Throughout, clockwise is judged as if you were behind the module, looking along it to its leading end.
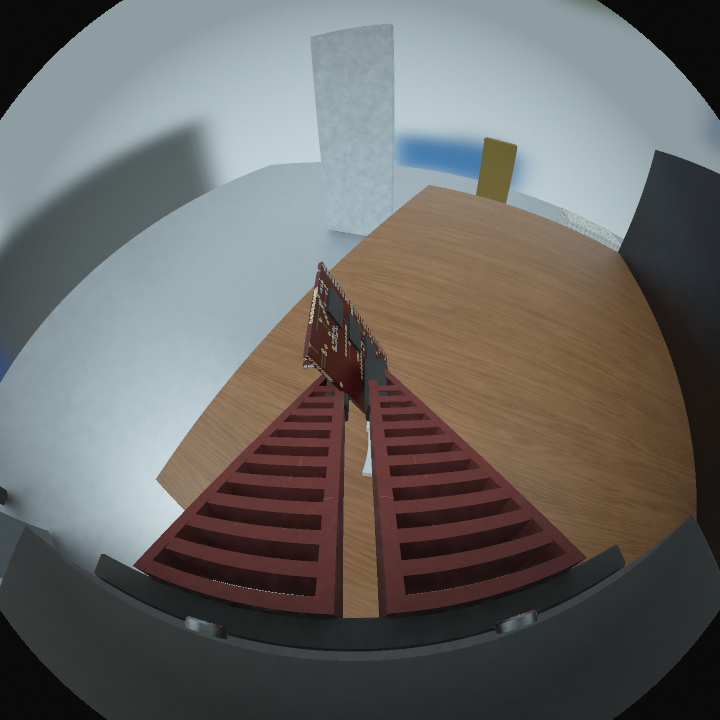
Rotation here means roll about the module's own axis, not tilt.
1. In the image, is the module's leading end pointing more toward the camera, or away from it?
away
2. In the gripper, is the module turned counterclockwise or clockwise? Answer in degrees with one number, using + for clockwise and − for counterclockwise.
-27
